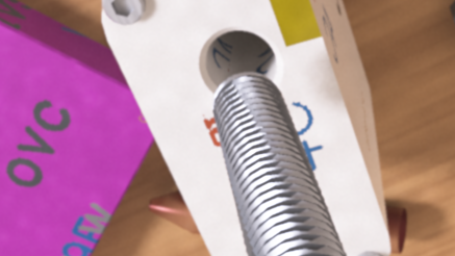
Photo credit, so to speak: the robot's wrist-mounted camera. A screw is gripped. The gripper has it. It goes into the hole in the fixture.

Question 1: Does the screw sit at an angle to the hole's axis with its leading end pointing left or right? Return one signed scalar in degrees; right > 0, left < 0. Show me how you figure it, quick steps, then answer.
Leading end at [247, 104]
30 mm back along its center line: [277, 195]
If it were straight, that would be at [236, 197]
The difference has a component of 40.3 px right
At about 7.33 px/mm, that's 40.3 / 7.33 = 5.5 mm
Its rear end leans asin(5.5 / 30) = 11° that way, so its leading end points left
Final answer: -11
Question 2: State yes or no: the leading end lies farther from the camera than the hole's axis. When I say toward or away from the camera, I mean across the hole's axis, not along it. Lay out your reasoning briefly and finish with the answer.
Leading end at [247, 104], hole at [241, 66]
Gap along the axis ≈ 13.2 mm
Pushed straight in, it lands at [251, 72]
Its miss has a component of 3.4 px farther from the camera
Scale that way ≈ 5.32 px/mm
Offset = 3.4 / 5.32 = 0.6 mm
Final answer: Yes
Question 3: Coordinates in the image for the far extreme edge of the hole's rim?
[236, 99]
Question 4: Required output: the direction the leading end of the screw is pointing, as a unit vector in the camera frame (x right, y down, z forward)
[-0.28, -0.57, 0.78]
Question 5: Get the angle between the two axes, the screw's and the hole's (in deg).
11°
